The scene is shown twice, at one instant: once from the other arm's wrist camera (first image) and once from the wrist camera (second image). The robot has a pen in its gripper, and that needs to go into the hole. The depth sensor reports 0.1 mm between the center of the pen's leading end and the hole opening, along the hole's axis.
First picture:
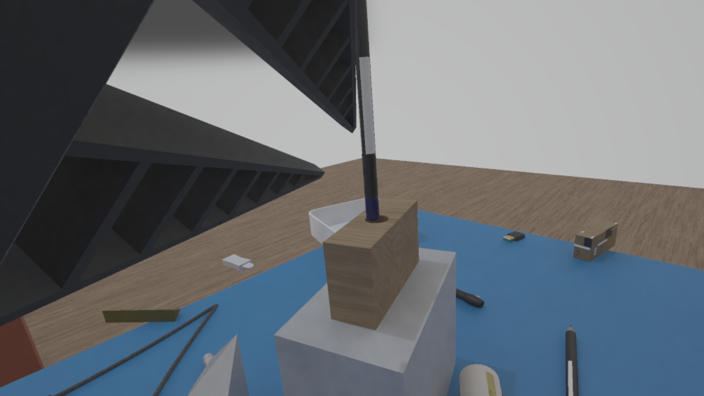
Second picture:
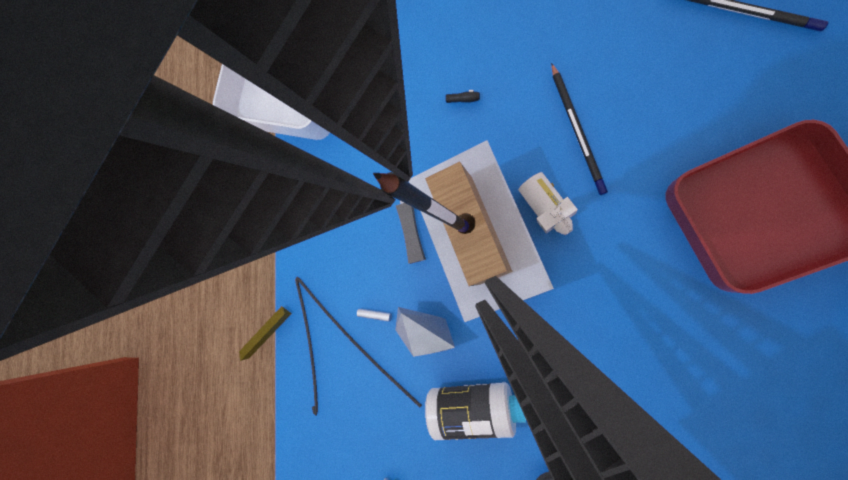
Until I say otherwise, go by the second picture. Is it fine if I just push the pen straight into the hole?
Yes. It's lined up and straight, so guide it straight in.
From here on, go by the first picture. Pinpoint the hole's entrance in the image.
(376, 218)
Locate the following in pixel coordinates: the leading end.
(372, 218)
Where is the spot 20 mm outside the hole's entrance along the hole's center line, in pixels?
(374, 186)
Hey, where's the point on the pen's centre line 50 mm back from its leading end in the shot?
(367, 134)
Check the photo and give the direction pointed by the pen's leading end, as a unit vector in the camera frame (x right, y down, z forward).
[0.08, 0.96, 0.28]
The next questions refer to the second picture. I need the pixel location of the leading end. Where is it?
(463, 226)
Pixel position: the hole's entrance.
(465, 223)
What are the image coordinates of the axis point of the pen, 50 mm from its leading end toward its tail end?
(444, 215)
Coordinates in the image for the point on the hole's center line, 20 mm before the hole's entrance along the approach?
(459, 219)
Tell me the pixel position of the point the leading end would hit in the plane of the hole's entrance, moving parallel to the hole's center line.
(463, 226)
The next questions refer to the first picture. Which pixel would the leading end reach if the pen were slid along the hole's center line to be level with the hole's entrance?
(373, 219)
